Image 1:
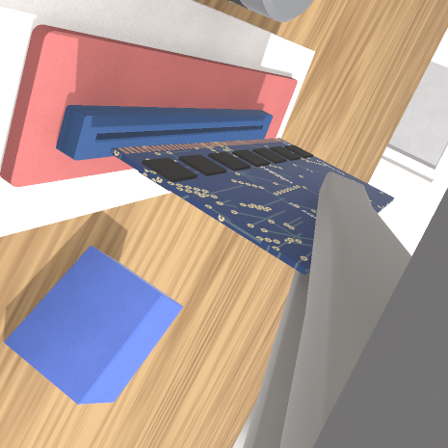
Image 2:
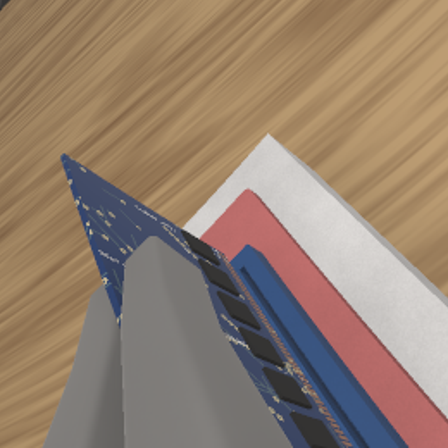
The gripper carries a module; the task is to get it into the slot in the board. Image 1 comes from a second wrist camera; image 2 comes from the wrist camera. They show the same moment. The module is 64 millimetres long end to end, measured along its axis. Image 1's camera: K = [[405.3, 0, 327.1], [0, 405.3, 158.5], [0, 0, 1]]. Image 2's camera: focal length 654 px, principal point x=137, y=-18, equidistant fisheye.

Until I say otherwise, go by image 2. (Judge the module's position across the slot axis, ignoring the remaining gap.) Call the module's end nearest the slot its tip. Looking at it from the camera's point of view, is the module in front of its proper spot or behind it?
front
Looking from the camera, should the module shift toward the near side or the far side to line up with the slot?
Far side
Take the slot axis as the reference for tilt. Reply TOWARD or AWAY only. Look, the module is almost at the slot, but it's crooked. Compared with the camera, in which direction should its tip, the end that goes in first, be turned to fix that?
TOWARD
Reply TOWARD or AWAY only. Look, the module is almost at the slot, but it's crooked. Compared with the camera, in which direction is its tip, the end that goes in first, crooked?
AWAY
